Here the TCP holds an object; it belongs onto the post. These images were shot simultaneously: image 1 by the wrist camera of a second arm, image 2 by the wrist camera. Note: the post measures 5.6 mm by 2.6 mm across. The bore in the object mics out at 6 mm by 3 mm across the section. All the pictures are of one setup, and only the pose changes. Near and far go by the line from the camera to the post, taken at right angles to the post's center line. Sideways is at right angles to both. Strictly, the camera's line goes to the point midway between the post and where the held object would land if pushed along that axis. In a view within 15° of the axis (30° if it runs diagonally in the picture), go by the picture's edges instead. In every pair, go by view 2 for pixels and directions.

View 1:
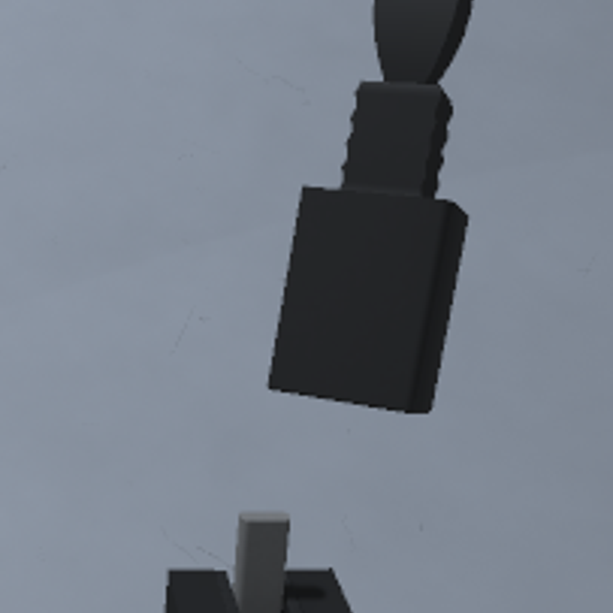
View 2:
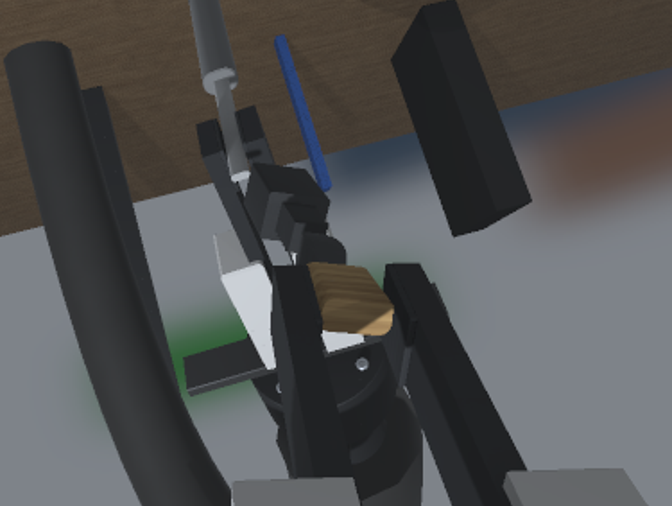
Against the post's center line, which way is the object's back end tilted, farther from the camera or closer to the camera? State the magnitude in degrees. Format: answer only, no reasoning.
closer, 15 deg
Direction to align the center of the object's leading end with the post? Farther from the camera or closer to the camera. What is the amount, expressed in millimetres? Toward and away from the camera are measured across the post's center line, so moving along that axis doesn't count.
farther, 3 mm
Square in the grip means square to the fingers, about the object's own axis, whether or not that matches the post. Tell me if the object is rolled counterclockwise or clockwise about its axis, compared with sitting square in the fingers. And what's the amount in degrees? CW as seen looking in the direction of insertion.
clockwise, 11 deg
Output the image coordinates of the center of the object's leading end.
(274, 186)
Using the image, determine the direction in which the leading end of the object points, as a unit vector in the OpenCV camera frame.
[-0.18, -0.40, 0.90]

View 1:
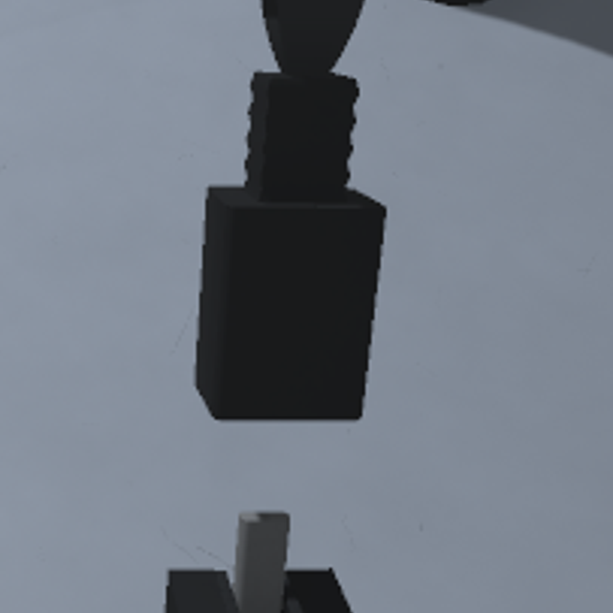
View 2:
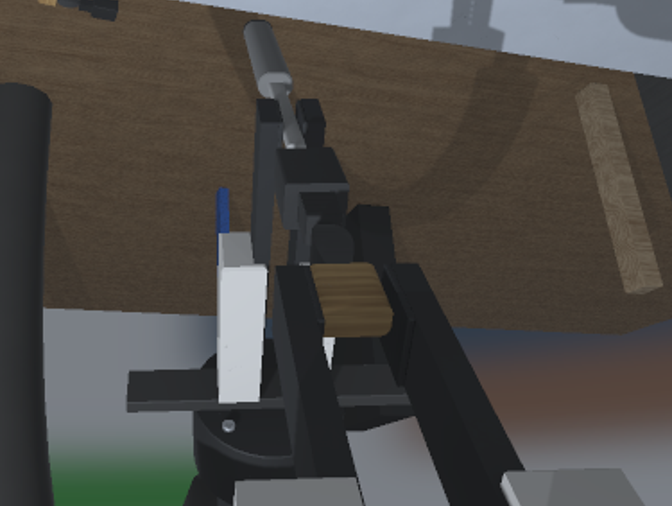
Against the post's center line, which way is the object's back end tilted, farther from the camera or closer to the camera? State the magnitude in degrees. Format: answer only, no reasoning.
0 deg
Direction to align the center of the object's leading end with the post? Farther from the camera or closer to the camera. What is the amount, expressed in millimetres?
0 mm
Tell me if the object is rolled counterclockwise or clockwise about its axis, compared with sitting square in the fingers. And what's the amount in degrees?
0 deg
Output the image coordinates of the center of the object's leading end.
(303, 168)
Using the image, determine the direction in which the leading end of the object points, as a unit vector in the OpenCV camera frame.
[-0.05, -0.49, 0.87]

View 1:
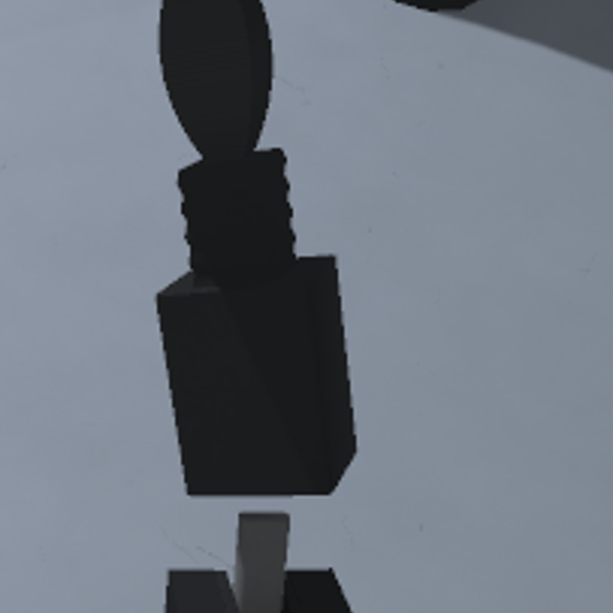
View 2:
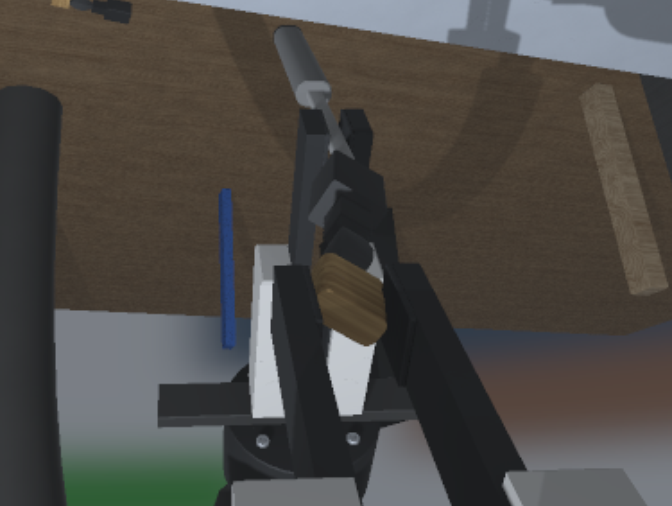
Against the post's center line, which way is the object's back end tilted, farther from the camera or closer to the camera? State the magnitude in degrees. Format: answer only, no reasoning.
closer, 8 deg
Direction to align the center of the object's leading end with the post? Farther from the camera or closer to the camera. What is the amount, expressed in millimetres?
closer, 3 mm
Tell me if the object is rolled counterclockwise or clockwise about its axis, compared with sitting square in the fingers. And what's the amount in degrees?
clockwise, 28 deg
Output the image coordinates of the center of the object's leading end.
(347, 181)
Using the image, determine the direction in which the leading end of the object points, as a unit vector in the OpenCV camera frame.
[0.14, -0.43, 0.89]

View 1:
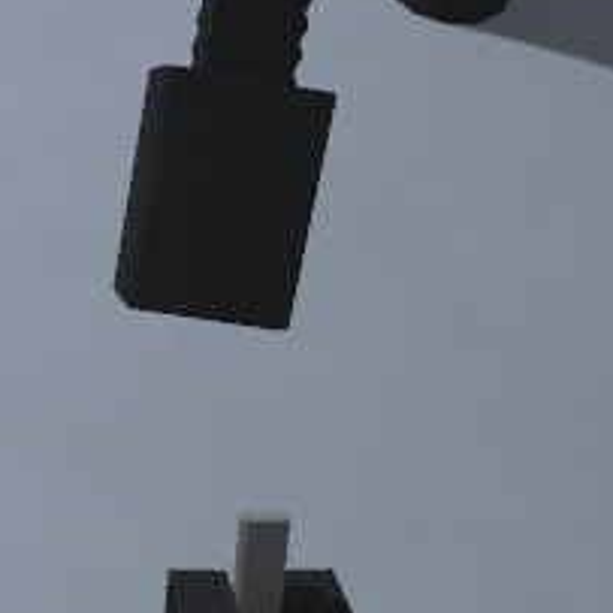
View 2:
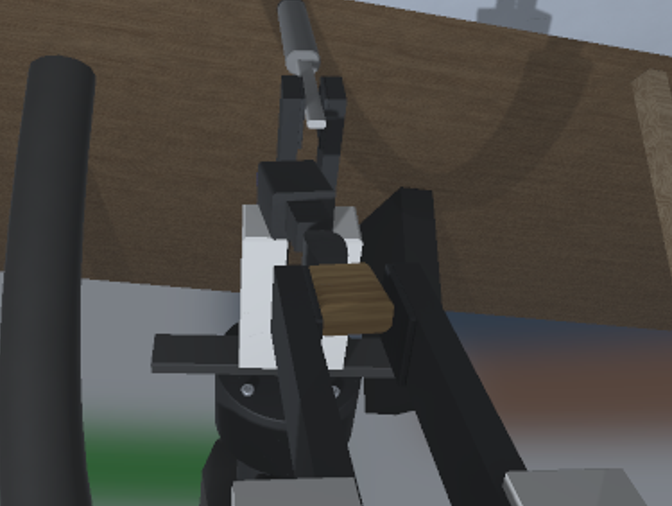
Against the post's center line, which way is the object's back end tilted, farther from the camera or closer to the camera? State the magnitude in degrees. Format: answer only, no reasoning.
closer, 4 deg
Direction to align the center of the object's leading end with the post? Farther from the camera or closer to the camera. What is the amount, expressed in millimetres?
closer, 4 mm
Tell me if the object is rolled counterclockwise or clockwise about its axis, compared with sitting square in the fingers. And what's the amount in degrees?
0 deg
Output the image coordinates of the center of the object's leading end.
(285, 182)
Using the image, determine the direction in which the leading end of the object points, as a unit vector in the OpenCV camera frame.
[-0.13, -0.42, 0.90]
